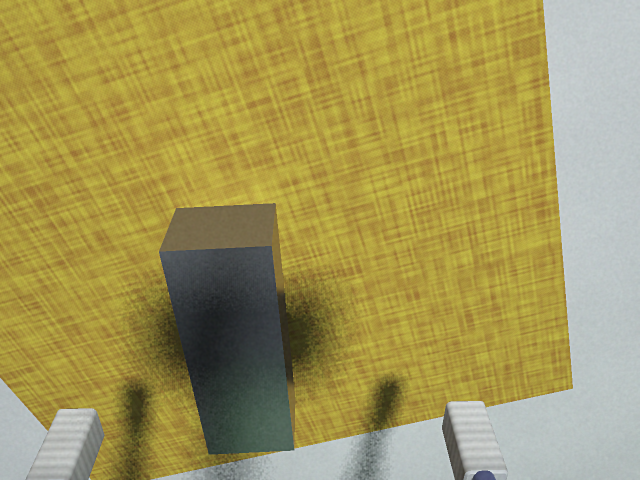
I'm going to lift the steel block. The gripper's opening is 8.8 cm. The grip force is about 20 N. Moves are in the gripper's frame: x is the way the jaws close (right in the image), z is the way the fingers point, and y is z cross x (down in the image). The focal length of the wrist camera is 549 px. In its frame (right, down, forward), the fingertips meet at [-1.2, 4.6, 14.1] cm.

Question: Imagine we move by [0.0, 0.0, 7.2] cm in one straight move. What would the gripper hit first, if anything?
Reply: The table
